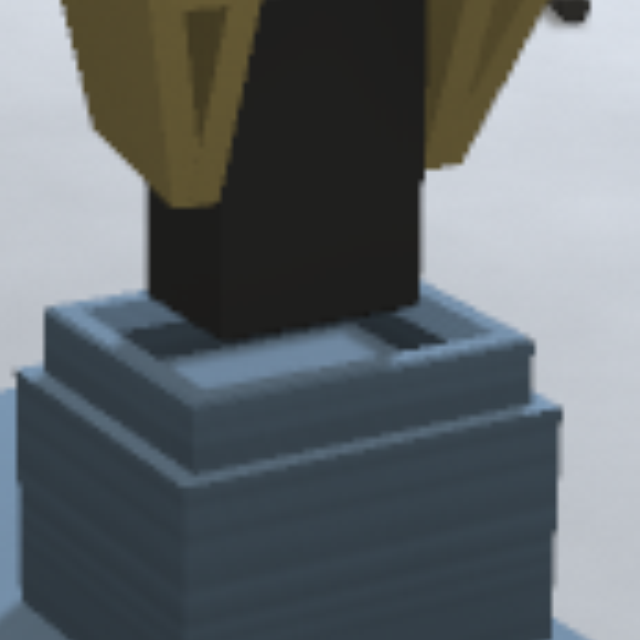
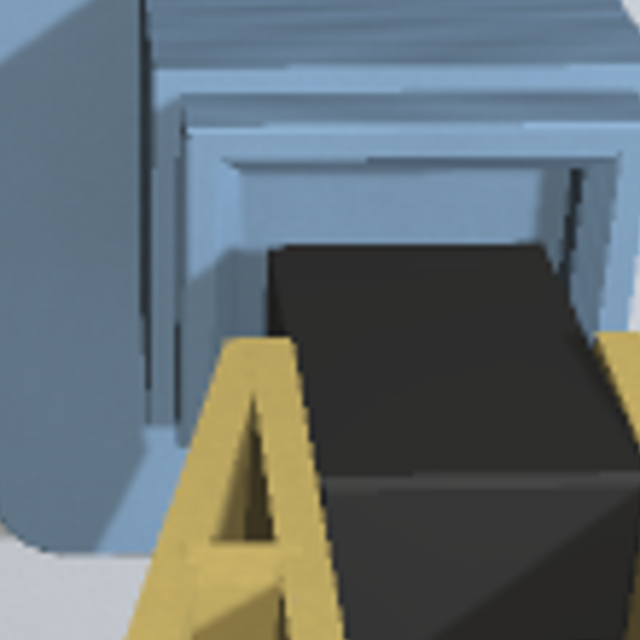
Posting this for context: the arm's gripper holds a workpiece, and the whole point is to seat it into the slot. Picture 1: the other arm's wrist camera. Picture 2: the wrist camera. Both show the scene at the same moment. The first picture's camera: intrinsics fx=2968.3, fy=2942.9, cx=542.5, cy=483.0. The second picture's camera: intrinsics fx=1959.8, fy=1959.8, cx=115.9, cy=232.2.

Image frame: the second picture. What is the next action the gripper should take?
It's lined up and straight, so push it straight in.
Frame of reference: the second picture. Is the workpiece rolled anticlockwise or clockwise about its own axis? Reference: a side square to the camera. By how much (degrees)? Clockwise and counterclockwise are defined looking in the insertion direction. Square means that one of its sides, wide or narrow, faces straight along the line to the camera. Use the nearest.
clockwise, 19°
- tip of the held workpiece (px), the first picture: [283, 304]
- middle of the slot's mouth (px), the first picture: [288, 321]
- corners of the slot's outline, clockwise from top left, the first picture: [110, 312], [354, 270], [465, 330], [214, 378]
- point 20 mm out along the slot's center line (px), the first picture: [290, 107]
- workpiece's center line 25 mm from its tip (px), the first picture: [285, 32]
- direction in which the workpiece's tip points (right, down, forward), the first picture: [-0.04, 0.92, 0.39]
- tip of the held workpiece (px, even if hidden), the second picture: [398, 320]
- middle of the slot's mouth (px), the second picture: [409, 294]
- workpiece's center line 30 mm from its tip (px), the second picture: [473, 563]
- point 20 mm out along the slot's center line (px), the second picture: [457, 440]
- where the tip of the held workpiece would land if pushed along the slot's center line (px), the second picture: [393, 305]
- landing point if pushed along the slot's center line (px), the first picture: [282, 326]
